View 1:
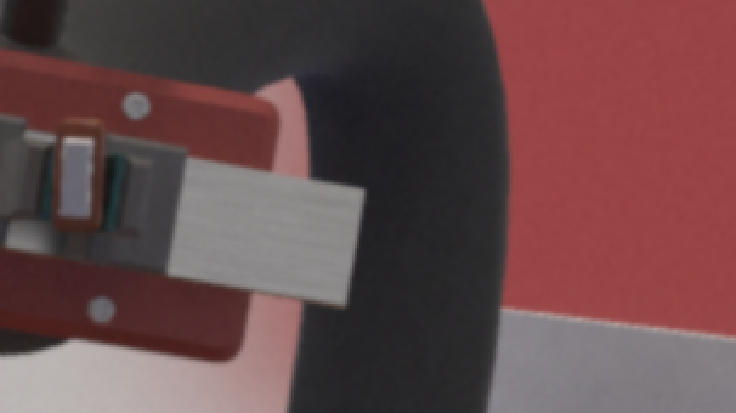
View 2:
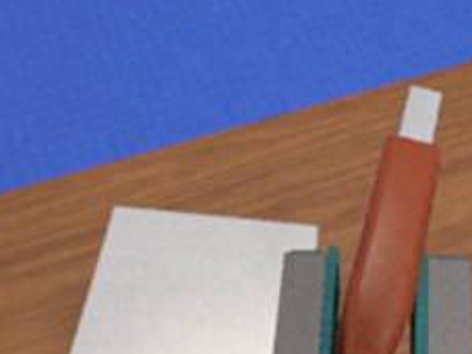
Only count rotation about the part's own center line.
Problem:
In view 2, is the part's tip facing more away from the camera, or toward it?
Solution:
away
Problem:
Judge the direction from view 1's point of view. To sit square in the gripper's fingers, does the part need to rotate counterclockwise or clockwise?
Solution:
clockwise
